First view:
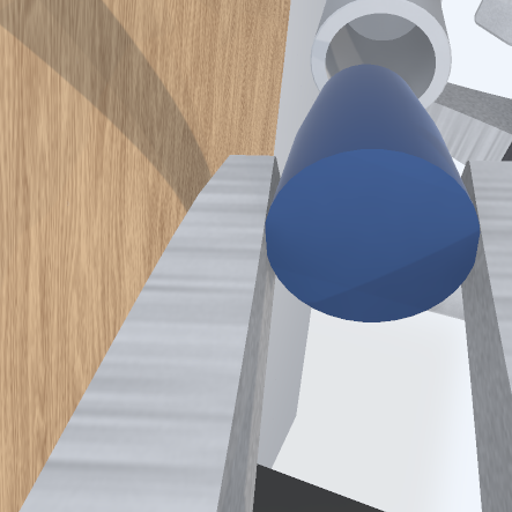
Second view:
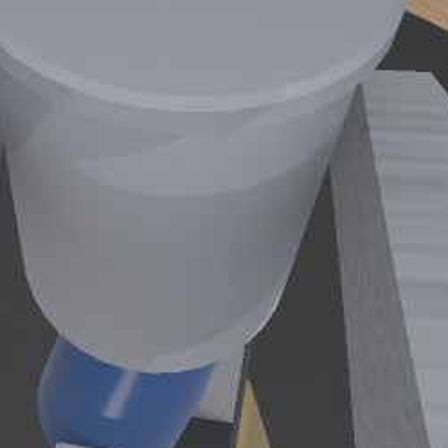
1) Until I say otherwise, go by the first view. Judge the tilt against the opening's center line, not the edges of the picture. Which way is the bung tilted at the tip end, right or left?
Left
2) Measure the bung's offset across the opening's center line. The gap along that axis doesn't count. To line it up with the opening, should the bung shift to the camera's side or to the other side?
the camera's side
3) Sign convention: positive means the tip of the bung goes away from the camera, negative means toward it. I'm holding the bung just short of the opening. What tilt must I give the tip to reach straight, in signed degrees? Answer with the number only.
-10.1
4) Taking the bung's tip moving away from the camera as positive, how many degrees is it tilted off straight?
10.1°
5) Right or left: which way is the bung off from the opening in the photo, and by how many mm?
Left, 2.5 mm
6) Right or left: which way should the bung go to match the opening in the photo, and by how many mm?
Right, 2.5 mm
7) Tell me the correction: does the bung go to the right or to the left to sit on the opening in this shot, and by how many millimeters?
To the right, 2.5 millimeters
